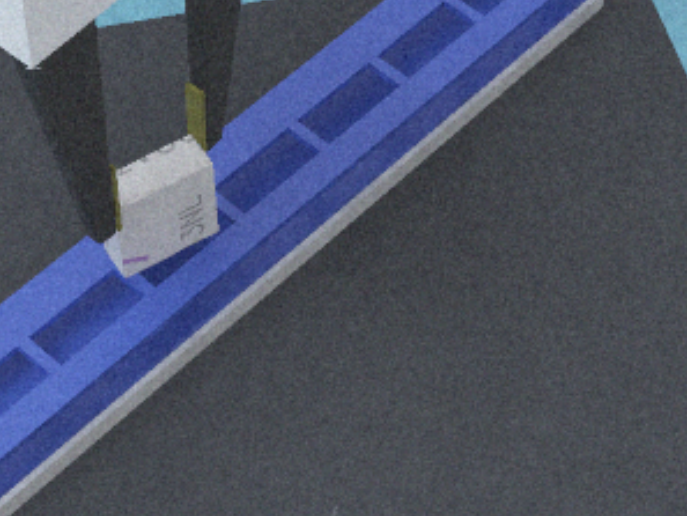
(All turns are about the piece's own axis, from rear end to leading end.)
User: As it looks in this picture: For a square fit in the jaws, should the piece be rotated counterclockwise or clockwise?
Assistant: counterclockwise
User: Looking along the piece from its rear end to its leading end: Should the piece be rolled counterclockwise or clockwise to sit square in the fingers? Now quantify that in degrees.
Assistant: 18 degrees counterclockwise
